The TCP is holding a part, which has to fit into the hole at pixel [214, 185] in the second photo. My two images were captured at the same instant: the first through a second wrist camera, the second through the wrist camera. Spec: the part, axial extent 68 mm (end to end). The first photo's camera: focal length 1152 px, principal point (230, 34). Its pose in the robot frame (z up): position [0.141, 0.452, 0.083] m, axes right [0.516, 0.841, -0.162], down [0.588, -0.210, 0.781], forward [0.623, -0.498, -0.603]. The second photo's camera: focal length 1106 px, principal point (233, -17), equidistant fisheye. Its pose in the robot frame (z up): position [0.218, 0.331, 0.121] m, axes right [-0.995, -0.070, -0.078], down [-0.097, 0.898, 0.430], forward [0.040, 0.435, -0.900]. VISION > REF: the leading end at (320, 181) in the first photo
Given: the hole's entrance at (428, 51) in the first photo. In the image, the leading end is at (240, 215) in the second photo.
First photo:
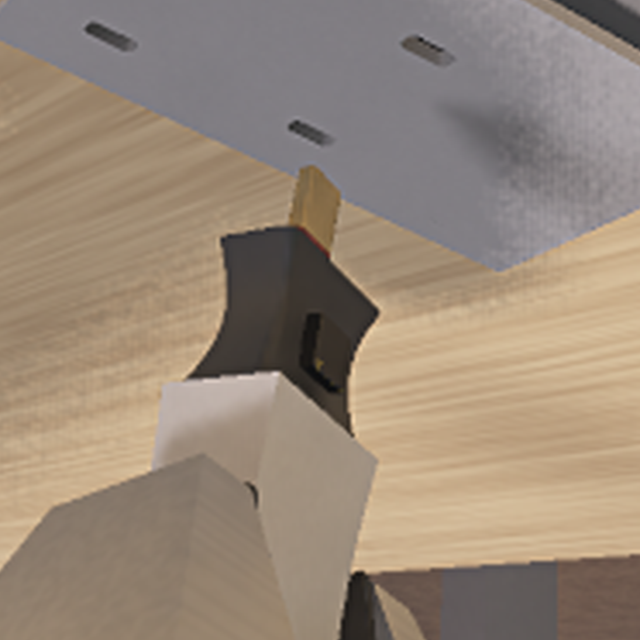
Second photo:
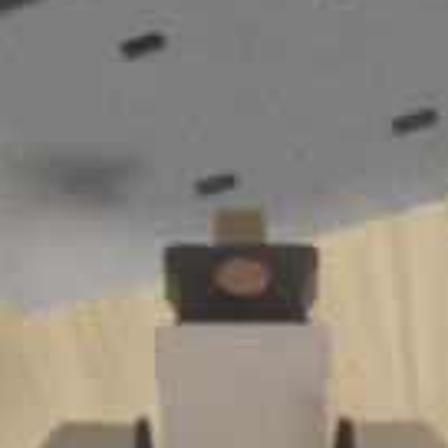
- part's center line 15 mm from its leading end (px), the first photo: (291, 328)
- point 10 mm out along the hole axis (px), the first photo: (422, 135)
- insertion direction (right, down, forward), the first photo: [0.16, -0.78, 0.60]
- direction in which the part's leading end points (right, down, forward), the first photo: [0.22, -0.74, 0.64]
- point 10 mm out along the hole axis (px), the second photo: (206, 236)
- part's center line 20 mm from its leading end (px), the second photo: (242, 345)
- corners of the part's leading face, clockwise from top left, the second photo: (215, 208), (265, 208), (265, 222), (215, 222)
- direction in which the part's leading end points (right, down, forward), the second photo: [0.00, -0.42, 0.91]
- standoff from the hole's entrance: 0.0159 m
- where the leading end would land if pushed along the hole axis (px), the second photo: (250, 134)
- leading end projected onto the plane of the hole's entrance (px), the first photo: (339, 46)
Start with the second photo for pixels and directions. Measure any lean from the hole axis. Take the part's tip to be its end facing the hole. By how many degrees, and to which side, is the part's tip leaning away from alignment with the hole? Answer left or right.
4 degrees, left
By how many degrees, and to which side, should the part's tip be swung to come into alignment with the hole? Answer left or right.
4 degrees, right
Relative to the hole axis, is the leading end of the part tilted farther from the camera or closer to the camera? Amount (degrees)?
1° farther
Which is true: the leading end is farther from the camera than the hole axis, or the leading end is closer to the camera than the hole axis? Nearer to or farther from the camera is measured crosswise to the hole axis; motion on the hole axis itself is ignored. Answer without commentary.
closer
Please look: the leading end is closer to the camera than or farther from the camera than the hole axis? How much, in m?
0.0082 m closer
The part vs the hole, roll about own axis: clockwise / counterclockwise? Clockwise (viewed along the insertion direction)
clockwise
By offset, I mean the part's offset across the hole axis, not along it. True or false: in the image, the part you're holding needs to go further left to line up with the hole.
True
